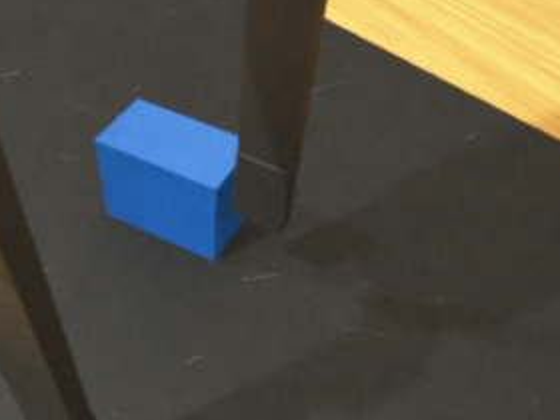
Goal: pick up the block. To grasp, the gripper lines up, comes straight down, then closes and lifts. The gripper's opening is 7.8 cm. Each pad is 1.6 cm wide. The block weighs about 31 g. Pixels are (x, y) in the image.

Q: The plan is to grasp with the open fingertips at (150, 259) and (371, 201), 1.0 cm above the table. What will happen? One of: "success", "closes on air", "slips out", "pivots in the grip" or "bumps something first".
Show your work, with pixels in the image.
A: Way in: clear.
The fingers overlap it by 2.2 cm from their tips.
They meet a corner or a slope.
That's too steep for friction to hold.
Answer: slips out
